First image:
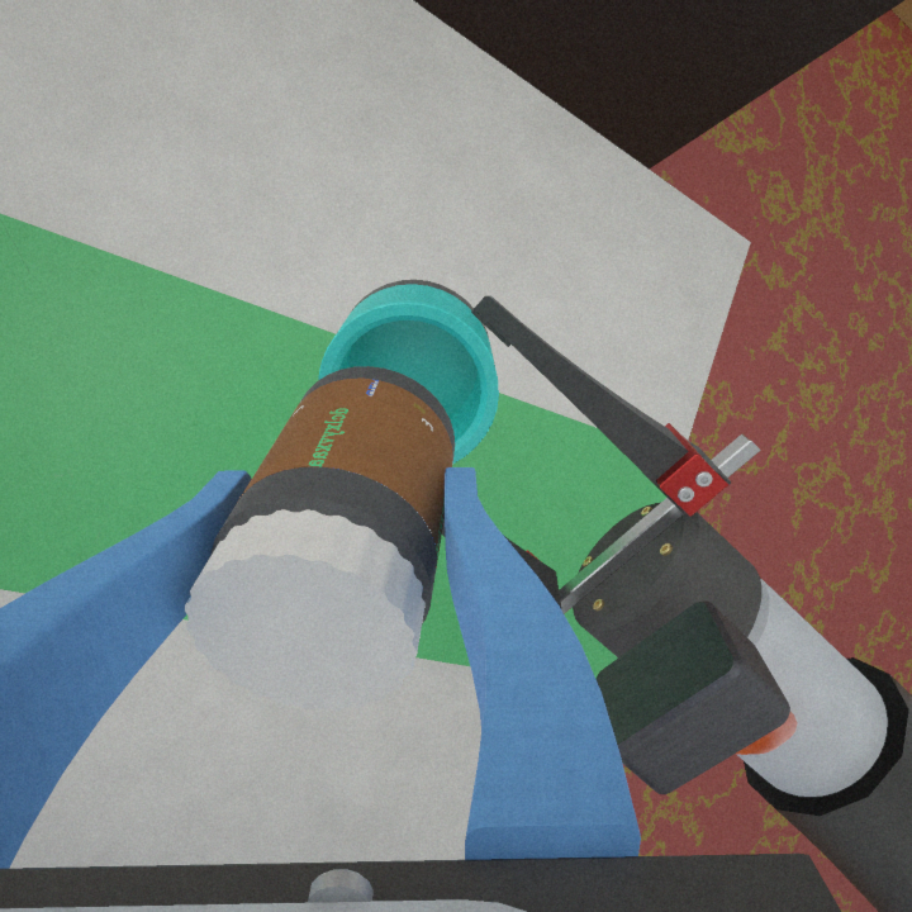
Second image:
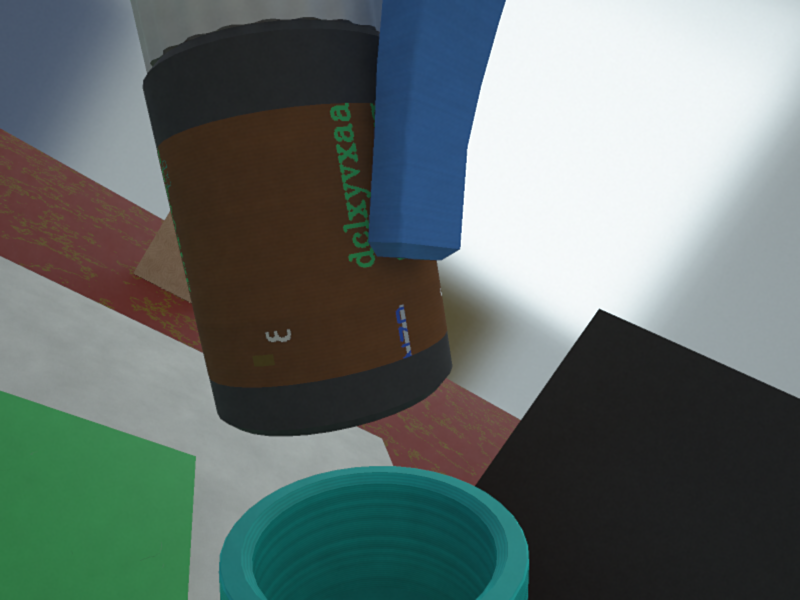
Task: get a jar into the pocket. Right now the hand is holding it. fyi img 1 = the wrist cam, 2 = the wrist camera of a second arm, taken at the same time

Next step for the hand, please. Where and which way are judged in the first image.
Swing the jar's tail end 3° to the right and 9° toward the viewer, pivoting on its leading end. Shift the jar 7 mm to the right and 4 mm toward the viewer. Then push it straight in.
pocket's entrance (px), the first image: (408, 394)
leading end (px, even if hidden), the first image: (375, 436)
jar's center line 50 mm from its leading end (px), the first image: (332, 555)
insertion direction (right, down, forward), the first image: [-0.01, -0.45, 0.89]
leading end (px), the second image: (339, 389)
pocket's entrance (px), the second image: (375, 532)
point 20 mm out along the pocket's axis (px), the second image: (374, 437)
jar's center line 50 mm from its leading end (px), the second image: (290, 134)
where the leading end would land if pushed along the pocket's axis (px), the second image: (341, 521)
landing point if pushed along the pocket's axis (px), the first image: (385, 401)
